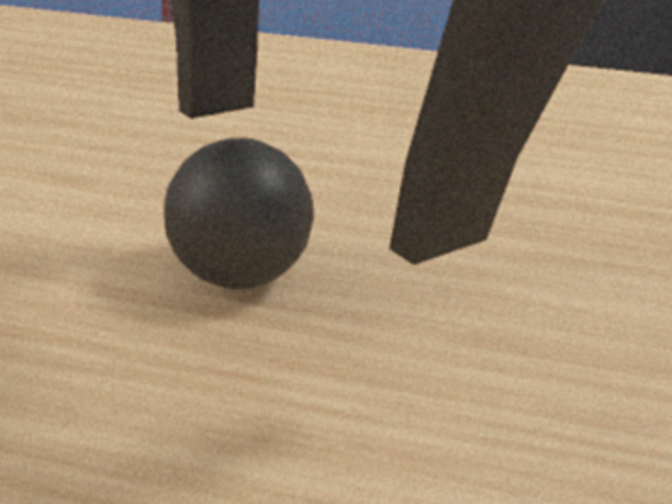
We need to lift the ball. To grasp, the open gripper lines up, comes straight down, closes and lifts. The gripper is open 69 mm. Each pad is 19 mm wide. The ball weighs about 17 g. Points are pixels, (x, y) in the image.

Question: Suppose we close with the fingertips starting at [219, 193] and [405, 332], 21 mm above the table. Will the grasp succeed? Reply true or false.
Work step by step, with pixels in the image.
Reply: Way in: a finger hits the ball at [221, 140].
Answer: false
